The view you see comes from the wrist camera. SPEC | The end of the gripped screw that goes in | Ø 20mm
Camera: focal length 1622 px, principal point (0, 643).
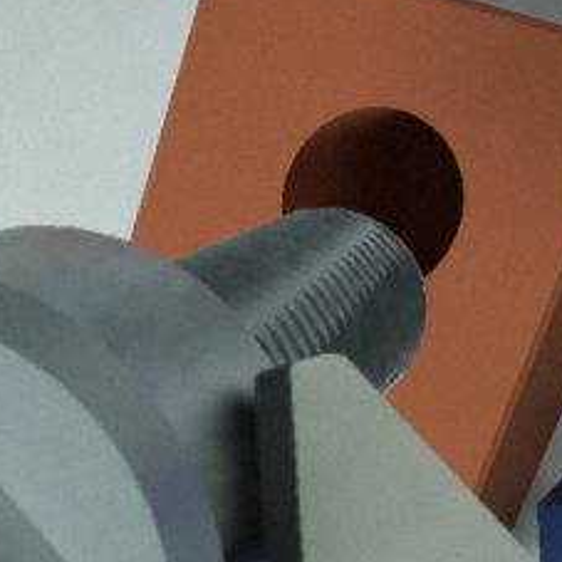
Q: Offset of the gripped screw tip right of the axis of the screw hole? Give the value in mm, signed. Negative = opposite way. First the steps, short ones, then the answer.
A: Tip at (327, 309), screw hole at (370, 203)
Gap along the axis ≈ 26.2 mm
Pushed straight in, it lands at (394, 287)
Its miss has a component of 30.0 px right
Scale that way ≈ 8.99 px/mm
Offset = 30.0 / 8.99 = 3.3 mm
So: 3.3
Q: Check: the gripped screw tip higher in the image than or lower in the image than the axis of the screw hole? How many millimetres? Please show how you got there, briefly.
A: Tip at (327, 309), screw hole at (370, 203)
Gap along the axis ≈ 26.2 mm
Pushed straight in, it lands at (394, 287)
Its miss has a component of 83.0 px down in the image
Scale that way ≈ 9.32 px/mm
Offset = 83.0 / 9.32 = 8.9 mm
So: 8.9 mm lower
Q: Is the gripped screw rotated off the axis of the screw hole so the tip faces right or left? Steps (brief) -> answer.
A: Tip at (327, 309)
50 mm back along its center line: (170, 415)
If it were straight, that would be at (125, 374)
The difference has a component of 44.6 px right
At about 13.16 px/mm, that's 44.6 / 13.16 = 3.4 mm
Its rear end leans asin(3.4 / 50) = 4° that way, so its tip points left
So: left
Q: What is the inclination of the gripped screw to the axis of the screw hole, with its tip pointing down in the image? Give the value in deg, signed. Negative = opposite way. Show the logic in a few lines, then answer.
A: Tip at (327, 309)
50 mm back along its center line: (170, 415)
If it were straight, that would be at (125, 374)
The difference has a component of 37.7 px down in the image
At about 14.13 px/mm, that's 37.7 / 14.13 = 2.7 mm
Its rear end leans asin(2.7 / 50) = 3° that way, so its tip points up in the image
So: -3
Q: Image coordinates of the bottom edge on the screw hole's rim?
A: (364, 297)
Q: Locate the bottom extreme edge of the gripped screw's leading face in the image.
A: (322, 401)
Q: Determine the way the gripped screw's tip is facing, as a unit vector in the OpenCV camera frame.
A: [0.39, -0.33, 0.86]
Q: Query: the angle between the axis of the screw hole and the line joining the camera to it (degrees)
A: 15
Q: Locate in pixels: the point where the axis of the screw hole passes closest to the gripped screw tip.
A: (298, 213)
